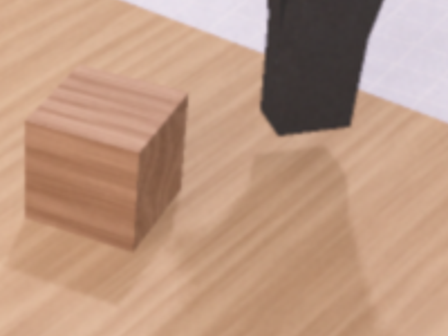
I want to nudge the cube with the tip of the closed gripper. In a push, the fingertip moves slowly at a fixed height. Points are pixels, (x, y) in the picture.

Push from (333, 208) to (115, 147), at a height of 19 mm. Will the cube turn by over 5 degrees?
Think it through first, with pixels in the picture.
In the picture, it goes mostly left.
The center of mass is at (105, 156). Projected to the push's height, it's at (105, 144).
The push's line passes through the center of mass.
Pushing left, through the center of mass, slides it with almost no turn.
Answer: No.
